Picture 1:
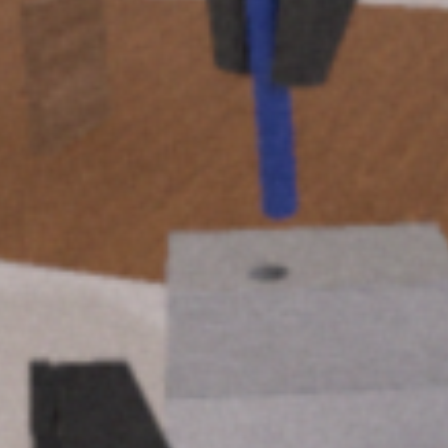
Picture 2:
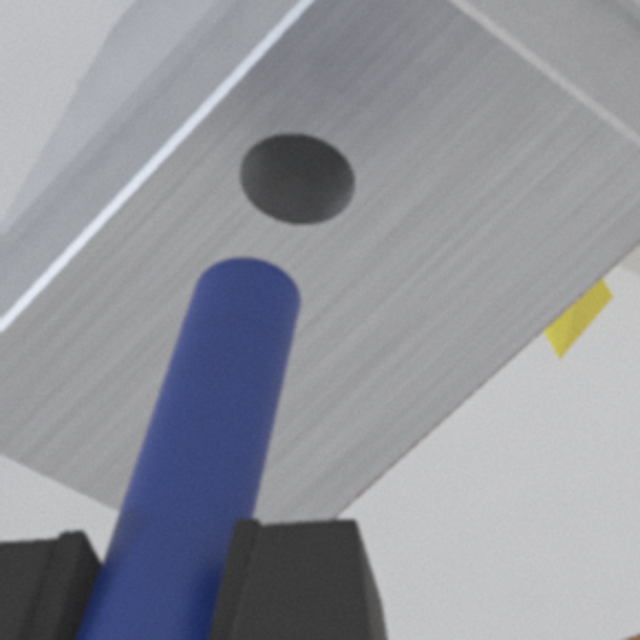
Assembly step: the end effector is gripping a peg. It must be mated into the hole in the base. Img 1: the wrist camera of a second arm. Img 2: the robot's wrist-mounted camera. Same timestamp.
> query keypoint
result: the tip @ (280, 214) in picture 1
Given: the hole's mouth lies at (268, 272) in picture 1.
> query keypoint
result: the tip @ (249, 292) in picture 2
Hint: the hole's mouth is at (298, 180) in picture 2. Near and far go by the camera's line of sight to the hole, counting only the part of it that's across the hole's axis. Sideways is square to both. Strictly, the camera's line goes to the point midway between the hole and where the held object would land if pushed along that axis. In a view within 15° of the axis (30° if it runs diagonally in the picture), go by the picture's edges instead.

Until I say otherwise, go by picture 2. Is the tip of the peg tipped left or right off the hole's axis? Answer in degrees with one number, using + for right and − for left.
-1
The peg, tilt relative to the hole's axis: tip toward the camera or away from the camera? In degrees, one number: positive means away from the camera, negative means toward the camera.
3
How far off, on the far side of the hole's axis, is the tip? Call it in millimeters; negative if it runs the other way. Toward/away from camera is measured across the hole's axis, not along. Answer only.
2.7
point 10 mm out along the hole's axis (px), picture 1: (268, 236)
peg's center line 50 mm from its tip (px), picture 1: (267, 22)
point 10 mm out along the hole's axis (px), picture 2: (281, 236)
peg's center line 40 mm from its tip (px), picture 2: (160, 612)
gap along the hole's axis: 16.0 mm
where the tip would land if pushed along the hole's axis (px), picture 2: (278, 198)
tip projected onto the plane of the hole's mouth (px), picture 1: (280, 272)
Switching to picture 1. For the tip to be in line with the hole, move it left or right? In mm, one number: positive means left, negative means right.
3.0
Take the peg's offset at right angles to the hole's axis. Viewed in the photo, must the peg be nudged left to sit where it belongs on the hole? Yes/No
Yes
